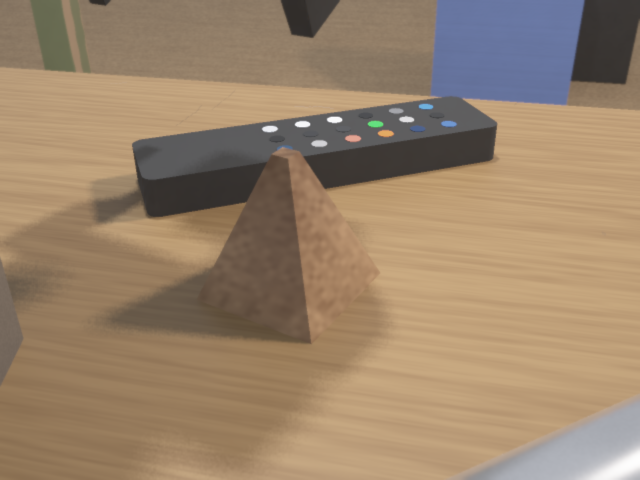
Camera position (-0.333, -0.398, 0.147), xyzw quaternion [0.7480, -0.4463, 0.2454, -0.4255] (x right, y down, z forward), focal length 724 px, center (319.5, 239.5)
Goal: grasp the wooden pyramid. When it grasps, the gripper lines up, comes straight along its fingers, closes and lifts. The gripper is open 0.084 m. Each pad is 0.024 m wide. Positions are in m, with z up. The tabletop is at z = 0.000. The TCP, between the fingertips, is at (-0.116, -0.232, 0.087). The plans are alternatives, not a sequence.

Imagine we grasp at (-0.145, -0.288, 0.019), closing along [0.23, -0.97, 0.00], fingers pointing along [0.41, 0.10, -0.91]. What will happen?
It's held firmly, and lifts cleanly.

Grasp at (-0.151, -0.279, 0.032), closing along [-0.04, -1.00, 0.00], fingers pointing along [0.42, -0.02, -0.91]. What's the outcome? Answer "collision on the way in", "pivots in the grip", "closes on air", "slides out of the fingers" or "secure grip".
secure grip

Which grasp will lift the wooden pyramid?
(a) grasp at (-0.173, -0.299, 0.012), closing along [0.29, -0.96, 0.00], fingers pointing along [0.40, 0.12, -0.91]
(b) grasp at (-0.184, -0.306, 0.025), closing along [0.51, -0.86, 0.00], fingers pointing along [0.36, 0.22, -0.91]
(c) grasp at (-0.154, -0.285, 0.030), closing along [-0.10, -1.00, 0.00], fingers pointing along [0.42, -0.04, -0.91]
(c)
